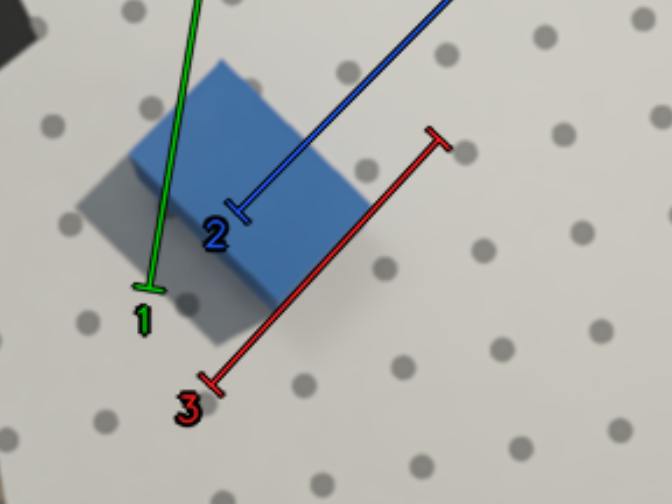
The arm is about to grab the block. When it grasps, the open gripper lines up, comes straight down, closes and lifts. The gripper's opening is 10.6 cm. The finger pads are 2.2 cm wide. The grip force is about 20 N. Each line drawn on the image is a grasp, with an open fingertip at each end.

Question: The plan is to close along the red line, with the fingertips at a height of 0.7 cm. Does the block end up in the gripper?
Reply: Yes
